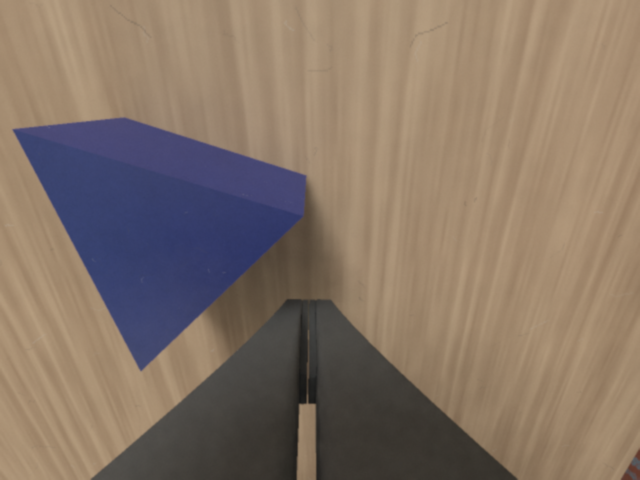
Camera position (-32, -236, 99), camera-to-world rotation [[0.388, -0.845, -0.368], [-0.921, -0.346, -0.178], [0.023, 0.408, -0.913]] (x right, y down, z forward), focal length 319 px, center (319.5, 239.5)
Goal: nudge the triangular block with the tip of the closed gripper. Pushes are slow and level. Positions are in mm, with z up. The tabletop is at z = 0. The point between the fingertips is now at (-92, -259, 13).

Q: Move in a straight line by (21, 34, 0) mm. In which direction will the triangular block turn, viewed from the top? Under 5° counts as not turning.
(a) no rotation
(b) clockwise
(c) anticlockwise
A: c

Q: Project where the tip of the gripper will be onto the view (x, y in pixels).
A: (225, 218)

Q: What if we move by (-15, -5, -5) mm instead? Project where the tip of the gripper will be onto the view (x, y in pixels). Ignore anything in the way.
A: (306, 338)

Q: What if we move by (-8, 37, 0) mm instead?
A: (191, 294)

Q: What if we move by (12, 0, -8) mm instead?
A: (321, 270)
